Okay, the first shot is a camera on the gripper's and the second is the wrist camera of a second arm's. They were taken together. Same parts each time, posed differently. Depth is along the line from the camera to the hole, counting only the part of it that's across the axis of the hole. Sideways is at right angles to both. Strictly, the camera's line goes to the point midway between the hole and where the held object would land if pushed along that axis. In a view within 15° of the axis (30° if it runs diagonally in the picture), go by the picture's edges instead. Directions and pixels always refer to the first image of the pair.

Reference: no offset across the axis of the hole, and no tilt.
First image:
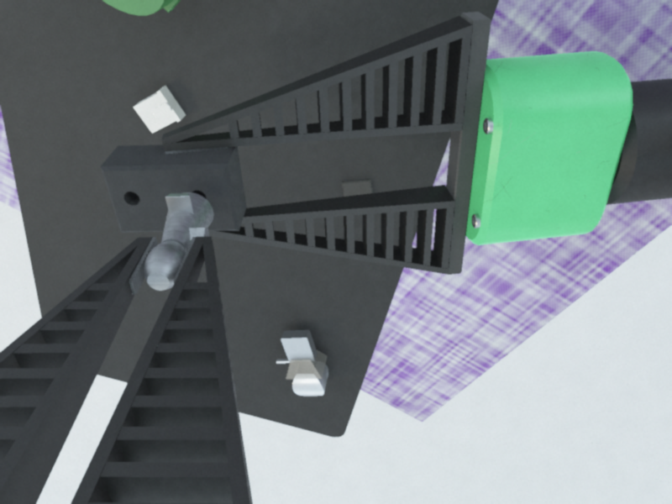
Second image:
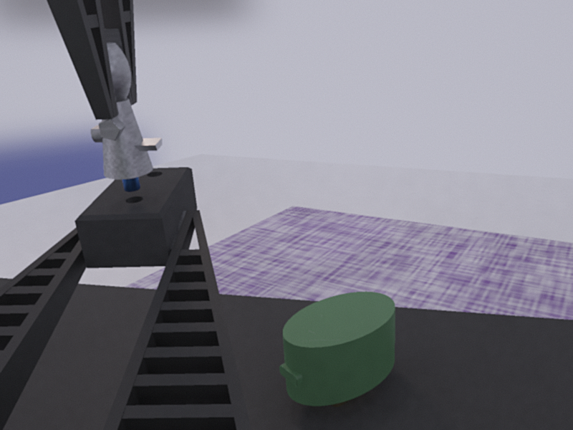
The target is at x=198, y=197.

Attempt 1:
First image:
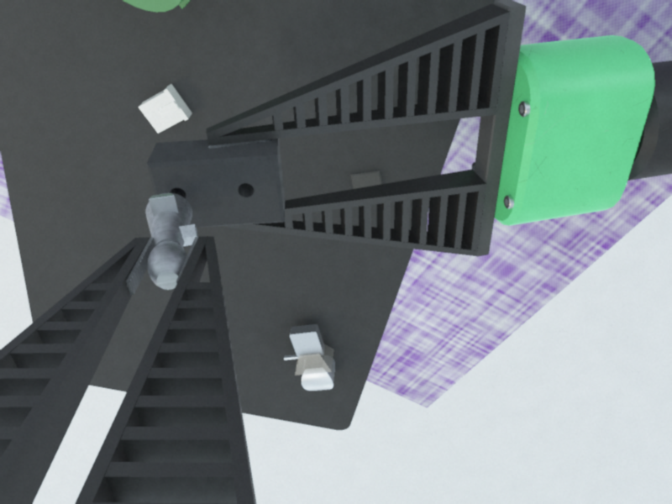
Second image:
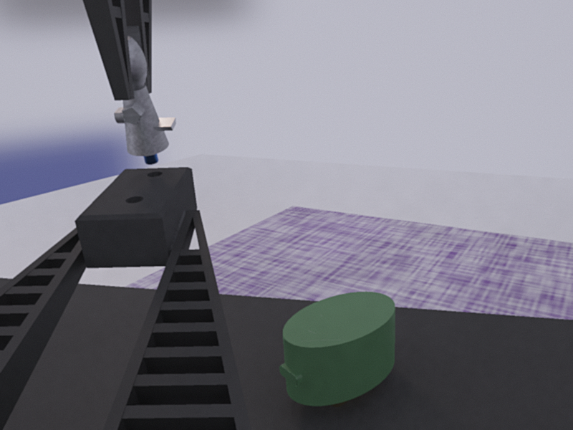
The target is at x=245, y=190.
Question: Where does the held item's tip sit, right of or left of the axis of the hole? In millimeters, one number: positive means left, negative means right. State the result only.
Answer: 21.1

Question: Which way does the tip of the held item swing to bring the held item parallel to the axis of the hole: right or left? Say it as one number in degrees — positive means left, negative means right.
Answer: -9

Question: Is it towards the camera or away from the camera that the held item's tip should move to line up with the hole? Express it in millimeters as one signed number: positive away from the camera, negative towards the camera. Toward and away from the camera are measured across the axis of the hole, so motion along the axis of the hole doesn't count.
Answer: -9.3
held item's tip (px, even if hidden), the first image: x=169, y=203
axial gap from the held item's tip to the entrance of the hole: 3.6 mm

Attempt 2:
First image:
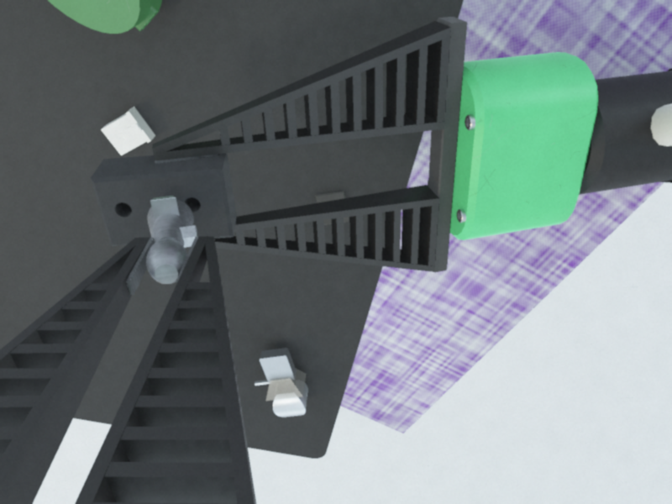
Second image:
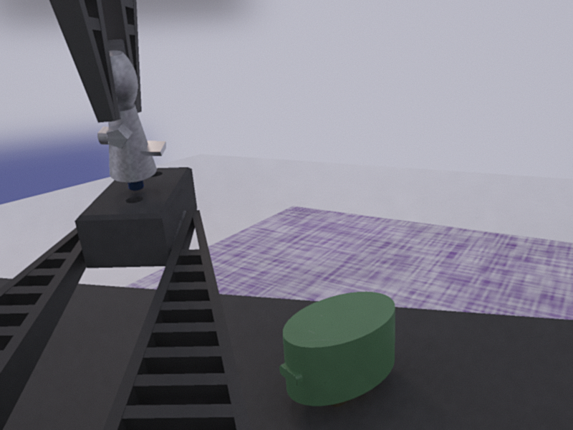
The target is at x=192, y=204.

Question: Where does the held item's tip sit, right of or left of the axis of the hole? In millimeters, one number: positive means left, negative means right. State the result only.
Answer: 5.2

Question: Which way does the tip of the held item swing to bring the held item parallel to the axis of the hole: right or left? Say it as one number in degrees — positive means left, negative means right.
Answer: -6

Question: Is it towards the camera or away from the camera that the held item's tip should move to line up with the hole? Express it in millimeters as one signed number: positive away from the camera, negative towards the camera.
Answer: -3.9
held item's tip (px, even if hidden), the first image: x=171, y=211
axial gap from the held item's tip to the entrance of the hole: 1.3 mm

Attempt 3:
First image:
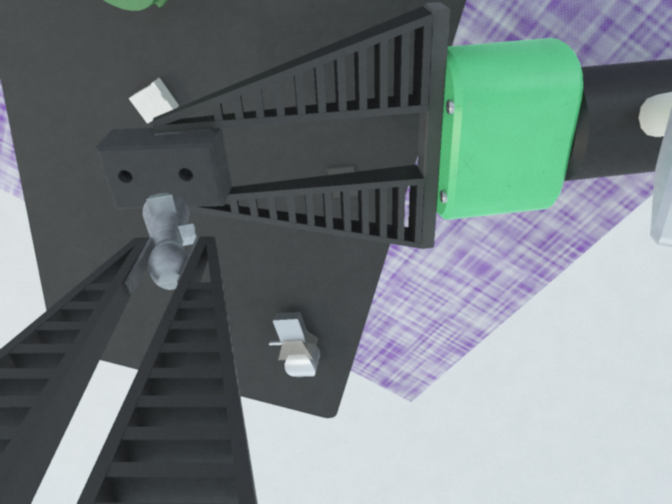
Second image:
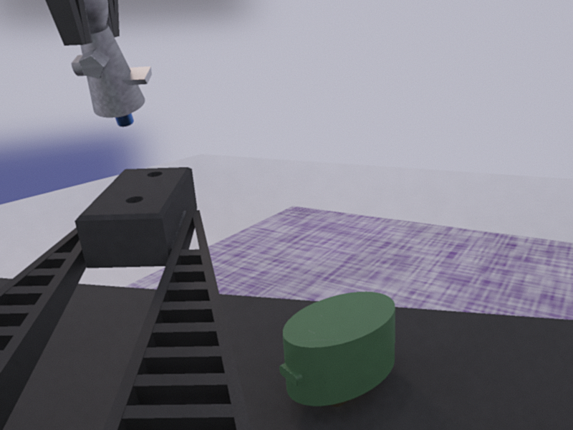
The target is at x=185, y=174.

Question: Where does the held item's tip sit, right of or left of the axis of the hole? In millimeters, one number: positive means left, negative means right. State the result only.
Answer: 1.1

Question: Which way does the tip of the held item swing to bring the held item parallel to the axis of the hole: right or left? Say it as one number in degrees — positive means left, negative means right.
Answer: -15

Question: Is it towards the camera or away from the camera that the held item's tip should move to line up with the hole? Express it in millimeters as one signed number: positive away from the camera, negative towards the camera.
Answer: 1.3
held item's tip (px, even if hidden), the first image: x=165, y=203
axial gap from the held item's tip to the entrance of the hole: 22.3 mm

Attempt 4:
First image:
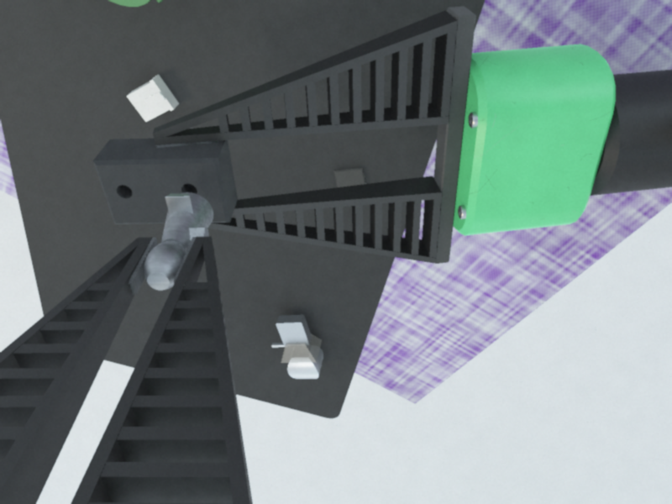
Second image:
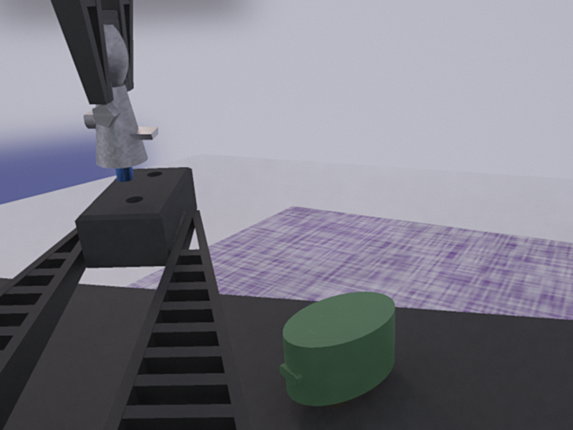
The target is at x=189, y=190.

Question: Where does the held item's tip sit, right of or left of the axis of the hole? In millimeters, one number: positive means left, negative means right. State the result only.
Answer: -3.2

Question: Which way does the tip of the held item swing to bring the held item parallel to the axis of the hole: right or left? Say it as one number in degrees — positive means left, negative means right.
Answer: 1

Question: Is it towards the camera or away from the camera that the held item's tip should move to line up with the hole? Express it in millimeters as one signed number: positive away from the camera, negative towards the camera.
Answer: 2.1
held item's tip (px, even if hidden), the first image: x=195, y=203
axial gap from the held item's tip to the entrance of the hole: 7.7 mm

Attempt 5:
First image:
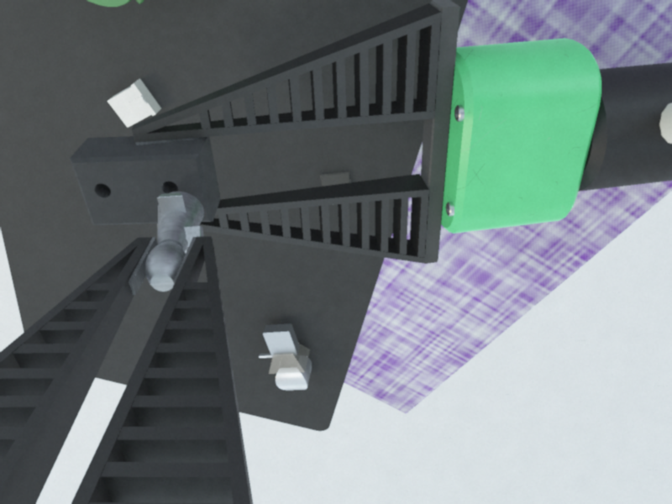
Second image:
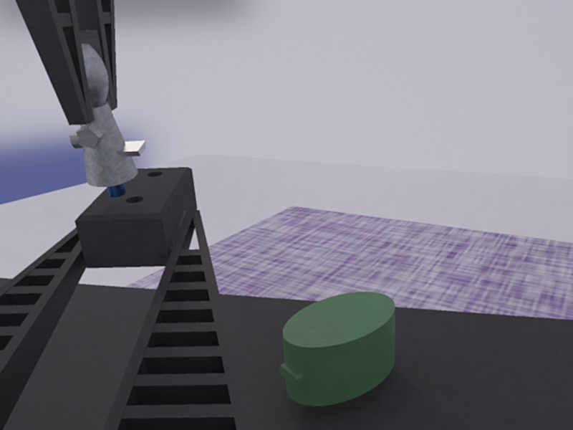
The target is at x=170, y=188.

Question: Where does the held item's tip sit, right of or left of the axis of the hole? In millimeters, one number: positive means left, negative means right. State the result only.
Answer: -5.2

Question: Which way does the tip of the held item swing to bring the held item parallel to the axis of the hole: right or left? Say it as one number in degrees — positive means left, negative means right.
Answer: -5
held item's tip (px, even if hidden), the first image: x=183, y=201
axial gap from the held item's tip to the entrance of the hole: 3.8 mm
